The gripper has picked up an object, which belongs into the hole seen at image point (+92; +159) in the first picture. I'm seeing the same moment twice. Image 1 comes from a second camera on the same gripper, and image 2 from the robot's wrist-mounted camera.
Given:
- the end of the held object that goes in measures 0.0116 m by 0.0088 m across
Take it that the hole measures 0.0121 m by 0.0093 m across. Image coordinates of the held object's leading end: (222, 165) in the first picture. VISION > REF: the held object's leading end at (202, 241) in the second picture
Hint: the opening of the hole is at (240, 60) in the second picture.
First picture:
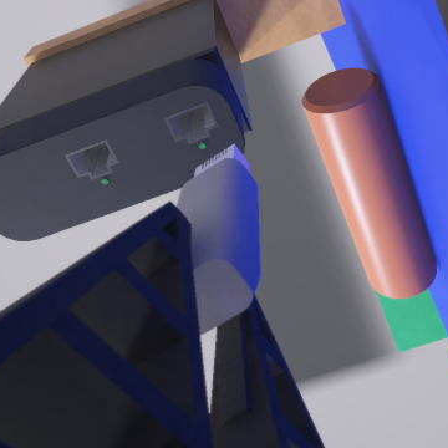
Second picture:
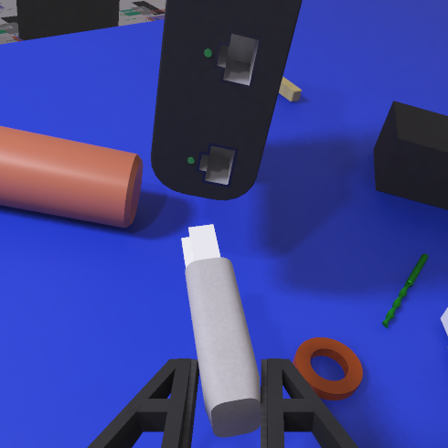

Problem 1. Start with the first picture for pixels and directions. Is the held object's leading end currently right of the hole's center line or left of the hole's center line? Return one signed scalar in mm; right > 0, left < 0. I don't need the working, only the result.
35
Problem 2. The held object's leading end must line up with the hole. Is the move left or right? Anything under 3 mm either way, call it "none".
left
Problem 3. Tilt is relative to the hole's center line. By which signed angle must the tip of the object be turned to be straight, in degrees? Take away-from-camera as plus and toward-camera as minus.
-10°
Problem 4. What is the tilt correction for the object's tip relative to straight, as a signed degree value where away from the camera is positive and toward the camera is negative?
-10°
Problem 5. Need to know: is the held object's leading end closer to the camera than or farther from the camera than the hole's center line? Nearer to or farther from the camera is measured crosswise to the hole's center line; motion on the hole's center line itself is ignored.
closer
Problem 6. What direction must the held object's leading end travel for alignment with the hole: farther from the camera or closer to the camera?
farther
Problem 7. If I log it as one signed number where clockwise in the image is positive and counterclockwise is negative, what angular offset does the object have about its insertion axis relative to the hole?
-13°
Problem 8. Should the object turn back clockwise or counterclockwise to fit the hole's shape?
clockwise
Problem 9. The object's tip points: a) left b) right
b
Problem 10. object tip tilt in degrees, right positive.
7
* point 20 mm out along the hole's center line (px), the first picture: (78, 199)
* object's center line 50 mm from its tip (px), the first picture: (207, 280)
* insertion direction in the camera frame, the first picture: [-0.05, -0.40, 0.92]
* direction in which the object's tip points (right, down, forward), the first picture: [0.03, -0.21, 0.98]
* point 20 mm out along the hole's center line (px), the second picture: (237, 93)
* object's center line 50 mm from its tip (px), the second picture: (232, 398)
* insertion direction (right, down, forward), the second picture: [0.00, -0.68, 0.74]
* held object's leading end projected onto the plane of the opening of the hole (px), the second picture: (209, 187)
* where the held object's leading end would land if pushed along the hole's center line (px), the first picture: (219, 117)
